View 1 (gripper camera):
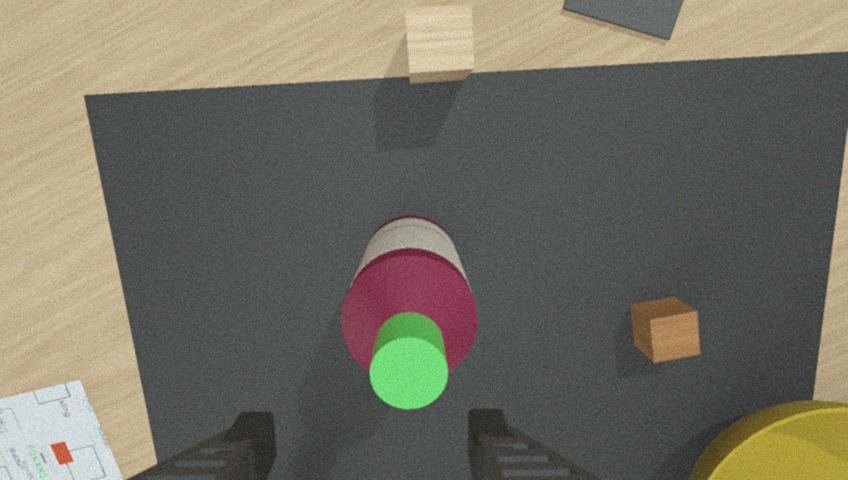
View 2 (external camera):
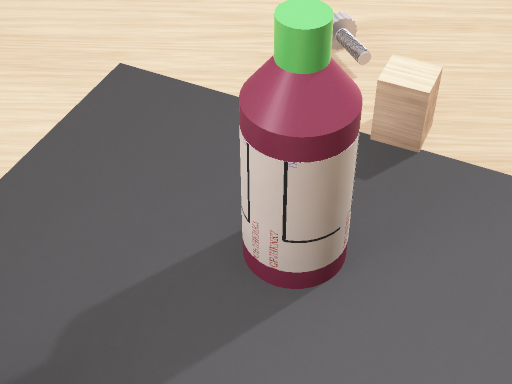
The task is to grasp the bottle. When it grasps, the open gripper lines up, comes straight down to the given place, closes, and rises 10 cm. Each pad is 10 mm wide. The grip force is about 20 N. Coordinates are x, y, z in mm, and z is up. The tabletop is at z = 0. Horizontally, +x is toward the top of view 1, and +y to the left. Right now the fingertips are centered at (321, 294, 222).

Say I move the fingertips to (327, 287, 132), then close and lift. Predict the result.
It slips out as the fingers close.

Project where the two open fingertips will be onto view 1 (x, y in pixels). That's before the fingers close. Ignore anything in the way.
(353, 289) and (460, 288)

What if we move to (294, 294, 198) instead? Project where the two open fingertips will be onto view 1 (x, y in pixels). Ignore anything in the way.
(304, 466) and (456, 463)
